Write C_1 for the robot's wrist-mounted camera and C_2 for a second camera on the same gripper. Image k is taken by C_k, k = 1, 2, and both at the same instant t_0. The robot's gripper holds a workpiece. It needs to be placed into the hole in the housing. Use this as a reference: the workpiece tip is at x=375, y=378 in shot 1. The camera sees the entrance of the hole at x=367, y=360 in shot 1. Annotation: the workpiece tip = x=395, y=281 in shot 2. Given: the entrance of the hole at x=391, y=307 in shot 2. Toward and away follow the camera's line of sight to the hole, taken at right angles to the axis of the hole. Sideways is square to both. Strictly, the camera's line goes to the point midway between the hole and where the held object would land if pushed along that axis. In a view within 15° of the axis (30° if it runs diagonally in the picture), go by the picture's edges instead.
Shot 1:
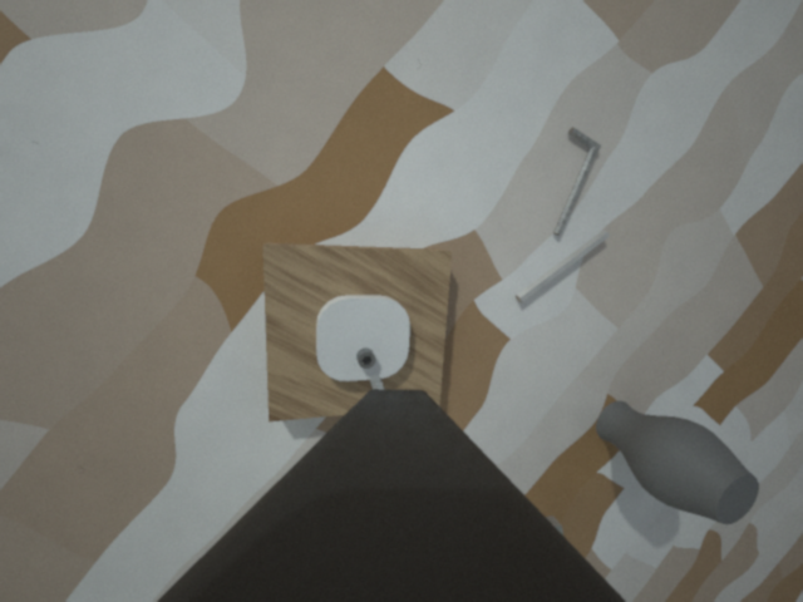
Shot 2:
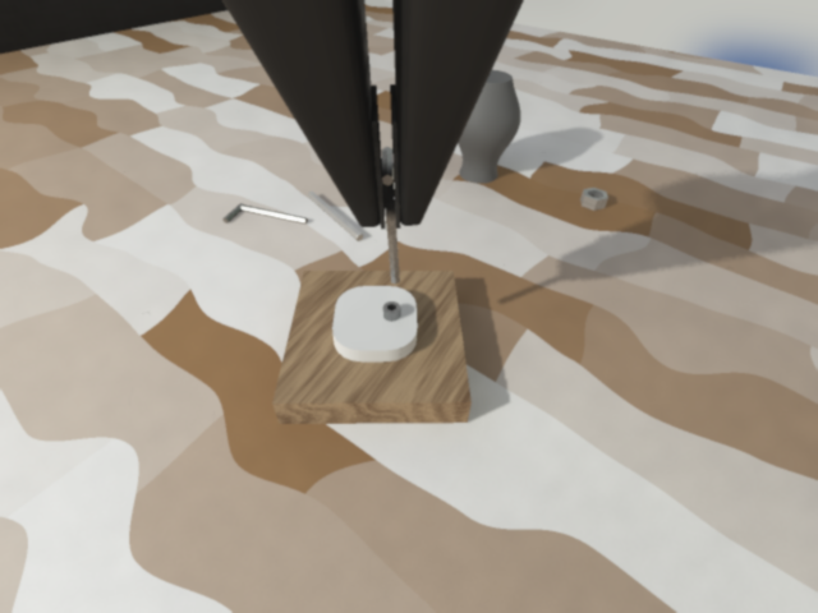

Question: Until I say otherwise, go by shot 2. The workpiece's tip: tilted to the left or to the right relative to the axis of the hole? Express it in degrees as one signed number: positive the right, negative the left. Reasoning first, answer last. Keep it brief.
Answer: Tip at x=395, y=281
30 mm back along its center line: x=390, y=209
If it were straight, that would be at x=395, y=206
The difference has a component of 4.9 px to the left
At about 3.32 px/mm, that's 4.9 / 3.32 = 1.5 mm
Its tail end leans asin(1.5 / 30) = 3° that way, so its tip points to the right
Final answer: 3

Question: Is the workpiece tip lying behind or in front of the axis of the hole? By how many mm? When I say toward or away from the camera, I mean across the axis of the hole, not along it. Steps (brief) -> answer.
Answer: Shot 2: tip at x=395, y=281, hole at x=391, y=307
Shot 1: tip at x=375, y=378, hole at x=367, y=360
Let g be the gap along the axis, d the offset away from shot 2's camera, and s the offset to the right in shot 2
s ≈ 1.5 mm
In shot 2 it looks 9.1 mm out along the axis: 0.72 g + 0.7 d = 9.1
In shot 1 it looks 0.0 mm across the axis (right is positive): 0.92 d - 0.39 s = 0.0
Solving: g = 12.0 mm, d = 0.6 mm
Final answer: behind, 0.6 mm

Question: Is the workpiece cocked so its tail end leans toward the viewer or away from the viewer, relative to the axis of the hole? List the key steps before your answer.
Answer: If it were straight, the workpiece would be seen about 49° from end-on
It's seen about 46° from end-on
Its tail end leans 49 - 46 = 3° toward the viewer, so its tip points away from the viewer
Final answer: toward

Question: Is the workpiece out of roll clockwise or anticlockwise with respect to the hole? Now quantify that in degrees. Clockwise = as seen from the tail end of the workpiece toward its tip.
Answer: Can't tell exactly from this view: probably between 6° clockwise and 26° anticlockwise. I'd look again from closer, or from another side.

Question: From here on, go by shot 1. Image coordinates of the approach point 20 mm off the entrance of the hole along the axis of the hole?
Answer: x=378, y=385

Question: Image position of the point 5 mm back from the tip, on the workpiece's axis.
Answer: x=377, y=385

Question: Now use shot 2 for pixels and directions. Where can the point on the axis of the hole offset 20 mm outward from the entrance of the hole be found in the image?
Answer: x=391, y=264

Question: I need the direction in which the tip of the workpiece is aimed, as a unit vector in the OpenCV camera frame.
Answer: [0.03, 0.68, 0.73]

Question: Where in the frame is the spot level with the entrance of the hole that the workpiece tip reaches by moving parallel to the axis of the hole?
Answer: x=395, y=305

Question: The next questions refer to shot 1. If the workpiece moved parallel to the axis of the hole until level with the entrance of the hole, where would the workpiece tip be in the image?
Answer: x=368, y=364
